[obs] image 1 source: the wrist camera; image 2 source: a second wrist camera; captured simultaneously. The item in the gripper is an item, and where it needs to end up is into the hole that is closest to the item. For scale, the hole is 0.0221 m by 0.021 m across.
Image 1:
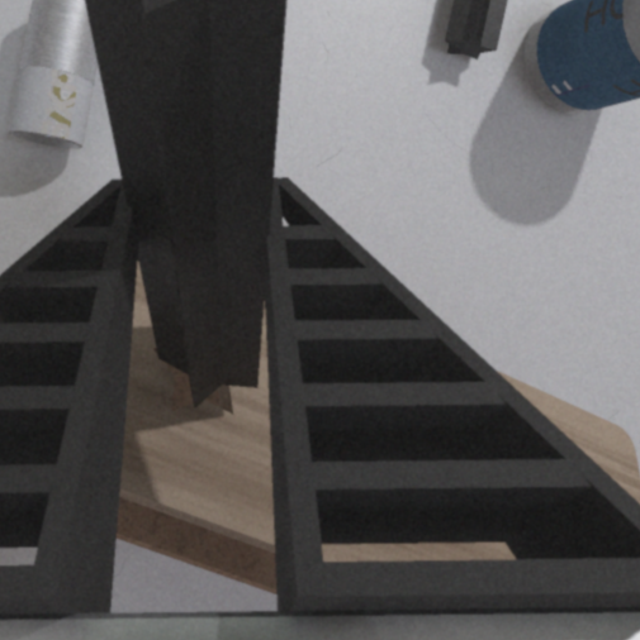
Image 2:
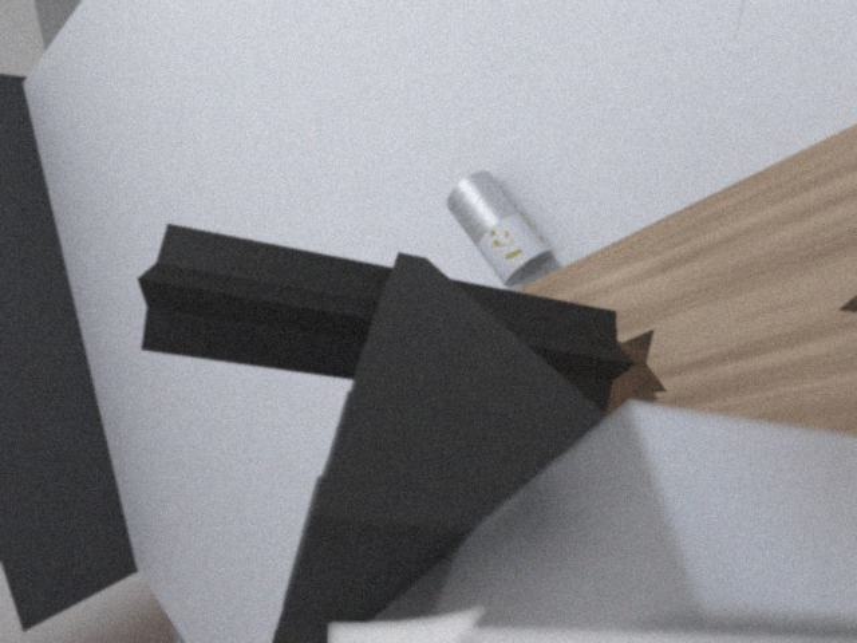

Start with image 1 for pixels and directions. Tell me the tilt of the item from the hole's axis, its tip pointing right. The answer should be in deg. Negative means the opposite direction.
+23
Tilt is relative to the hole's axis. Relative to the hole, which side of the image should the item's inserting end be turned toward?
Left
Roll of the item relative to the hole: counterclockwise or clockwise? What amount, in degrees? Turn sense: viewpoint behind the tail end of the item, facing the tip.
14° counterclockwise
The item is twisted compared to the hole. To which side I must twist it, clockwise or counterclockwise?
Clockwise
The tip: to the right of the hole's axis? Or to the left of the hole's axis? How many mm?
0 mm
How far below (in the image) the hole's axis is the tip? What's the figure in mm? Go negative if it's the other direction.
0
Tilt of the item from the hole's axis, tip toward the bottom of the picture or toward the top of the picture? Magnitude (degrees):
6° down
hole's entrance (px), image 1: [201, 368]
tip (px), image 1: [212, 358]
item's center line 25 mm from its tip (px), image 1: [209, 291]
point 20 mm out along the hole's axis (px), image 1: [238, 334]
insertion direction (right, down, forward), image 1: [-0.38, 0.52, 0.76]
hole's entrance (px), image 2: [617, 370]
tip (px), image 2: [600, 362]
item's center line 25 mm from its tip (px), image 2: [488, 343]
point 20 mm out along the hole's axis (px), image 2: [560, 343]
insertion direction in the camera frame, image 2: [0.78, 0.32, 0.54]
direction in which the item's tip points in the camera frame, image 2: [0.96, 0.17, 0.21]
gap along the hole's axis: 6 mm
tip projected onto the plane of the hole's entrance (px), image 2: [617, 370]
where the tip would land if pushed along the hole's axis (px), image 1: [201, 368]
